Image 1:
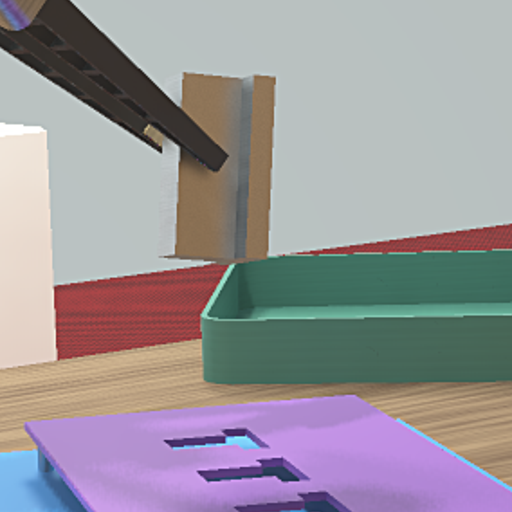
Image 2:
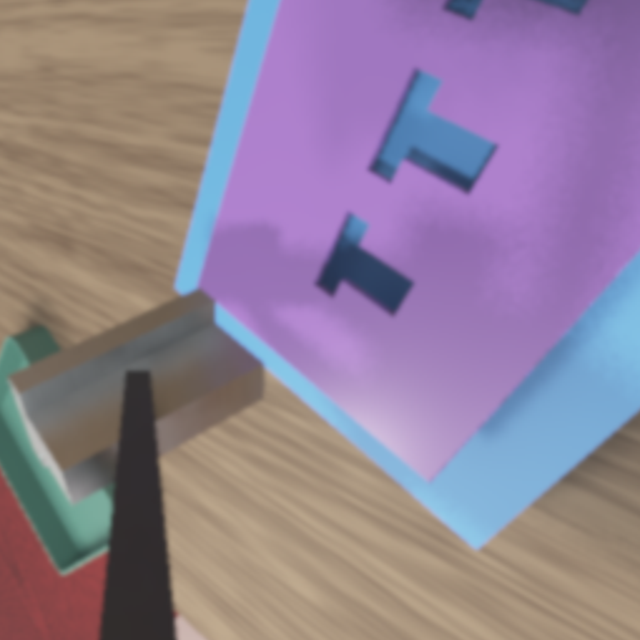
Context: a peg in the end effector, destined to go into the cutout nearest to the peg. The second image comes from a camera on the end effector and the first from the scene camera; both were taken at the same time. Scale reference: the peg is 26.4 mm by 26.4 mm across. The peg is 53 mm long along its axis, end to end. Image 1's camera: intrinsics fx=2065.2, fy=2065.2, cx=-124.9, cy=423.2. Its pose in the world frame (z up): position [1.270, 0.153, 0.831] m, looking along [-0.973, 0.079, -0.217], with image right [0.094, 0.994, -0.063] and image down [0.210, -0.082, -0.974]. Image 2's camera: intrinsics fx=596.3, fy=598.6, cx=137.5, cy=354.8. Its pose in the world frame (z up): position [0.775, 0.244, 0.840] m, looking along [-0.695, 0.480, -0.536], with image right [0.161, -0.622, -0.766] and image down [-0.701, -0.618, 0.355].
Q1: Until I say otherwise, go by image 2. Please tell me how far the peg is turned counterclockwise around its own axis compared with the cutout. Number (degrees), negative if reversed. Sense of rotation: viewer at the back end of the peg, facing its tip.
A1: 11
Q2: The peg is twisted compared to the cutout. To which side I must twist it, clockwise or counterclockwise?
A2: Clockwise
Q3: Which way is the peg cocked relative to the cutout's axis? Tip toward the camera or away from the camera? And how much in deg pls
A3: Toward, 14°
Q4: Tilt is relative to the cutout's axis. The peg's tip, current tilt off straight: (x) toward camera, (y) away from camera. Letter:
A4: x
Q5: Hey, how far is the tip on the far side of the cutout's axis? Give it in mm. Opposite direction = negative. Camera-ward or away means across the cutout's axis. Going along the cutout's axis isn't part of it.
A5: 6.9
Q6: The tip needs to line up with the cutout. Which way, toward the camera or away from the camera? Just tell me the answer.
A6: Toward
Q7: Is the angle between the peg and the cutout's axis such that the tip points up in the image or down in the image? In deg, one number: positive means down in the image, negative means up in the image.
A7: 0
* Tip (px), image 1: (206, 259)
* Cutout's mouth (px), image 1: (213, 441)
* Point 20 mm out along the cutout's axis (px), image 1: (211, 375)
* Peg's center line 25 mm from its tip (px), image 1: (210, 174)
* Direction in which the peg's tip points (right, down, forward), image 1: [-0.04, 1.00, -0.01]
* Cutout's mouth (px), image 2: (365, 273)
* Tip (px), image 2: (231, 352)
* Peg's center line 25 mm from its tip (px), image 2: (148, 395)
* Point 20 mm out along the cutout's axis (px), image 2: (325, 294)
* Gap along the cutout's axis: 53.8 mm
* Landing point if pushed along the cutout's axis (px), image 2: (351, 290)
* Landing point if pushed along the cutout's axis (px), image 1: (211, 435)
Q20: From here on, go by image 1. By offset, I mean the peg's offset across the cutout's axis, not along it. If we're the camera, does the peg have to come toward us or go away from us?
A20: toward us
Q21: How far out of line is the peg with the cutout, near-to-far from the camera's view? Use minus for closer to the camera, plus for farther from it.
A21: +7.3 mm
